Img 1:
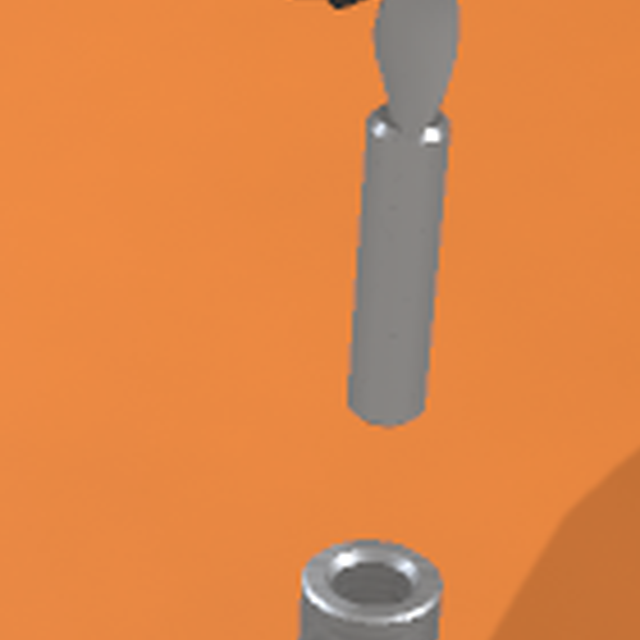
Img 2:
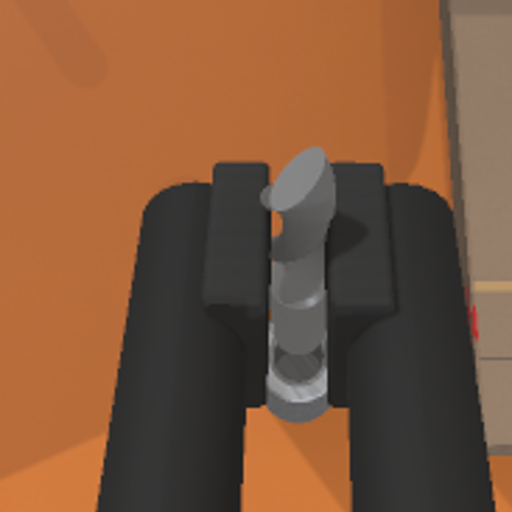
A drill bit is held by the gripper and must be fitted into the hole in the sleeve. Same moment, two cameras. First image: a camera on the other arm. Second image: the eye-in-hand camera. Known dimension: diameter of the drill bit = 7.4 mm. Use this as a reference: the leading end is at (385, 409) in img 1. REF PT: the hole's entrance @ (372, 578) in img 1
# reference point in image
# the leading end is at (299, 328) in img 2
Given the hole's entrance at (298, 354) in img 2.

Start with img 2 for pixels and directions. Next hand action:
It's lined up and straight, so slide it straight in.
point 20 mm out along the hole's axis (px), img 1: (386, 401)
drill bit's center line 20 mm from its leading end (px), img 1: (401, 216)
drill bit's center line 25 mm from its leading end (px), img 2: (298, 286)
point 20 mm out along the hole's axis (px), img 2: (299, 327)
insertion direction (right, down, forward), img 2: [-0.02, 0.46, 0.89]
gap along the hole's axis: 19.1 mm
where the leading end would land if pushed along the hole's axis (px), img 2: (298, 355)
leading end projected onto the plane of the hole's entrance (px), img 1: (372, 577)
